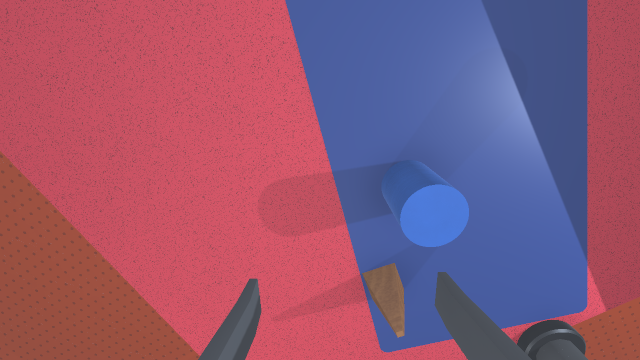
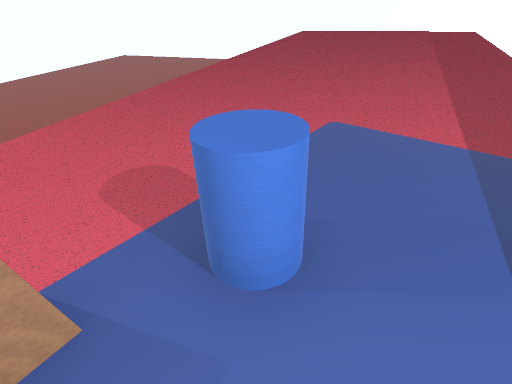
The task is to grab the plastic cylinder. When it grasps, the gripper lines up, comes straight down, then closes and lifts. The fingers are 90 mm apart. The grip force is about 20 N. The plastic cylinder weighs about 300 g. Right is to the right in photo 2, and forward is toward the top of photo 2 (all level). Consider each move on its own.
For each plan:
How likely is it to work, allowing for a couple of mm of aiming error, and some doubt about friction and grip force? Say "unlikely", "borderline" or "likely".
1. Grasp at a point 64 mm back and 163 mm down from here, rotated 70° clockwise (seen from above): unlikely
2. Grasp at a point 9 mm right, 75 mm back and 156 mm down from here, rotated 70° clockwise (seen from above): unlikely
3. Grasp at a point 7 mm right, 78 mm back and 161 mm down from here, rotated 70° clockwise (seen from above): unlikely
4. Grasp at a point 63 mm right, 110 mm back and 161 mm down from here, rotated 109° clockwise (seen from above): unlikely
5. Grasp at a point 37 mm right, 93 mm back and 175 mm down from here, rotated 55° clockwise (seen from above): likely
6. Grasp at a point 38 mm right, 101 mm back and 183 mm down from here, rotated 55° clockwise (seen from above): likely
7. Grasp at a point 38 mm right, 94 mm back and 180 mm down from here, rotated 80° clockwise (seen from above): likely
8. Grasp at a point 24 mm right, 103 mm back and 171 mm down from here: likely
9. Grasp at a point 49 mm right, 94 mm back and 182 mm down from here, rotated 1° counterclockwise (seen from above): likely
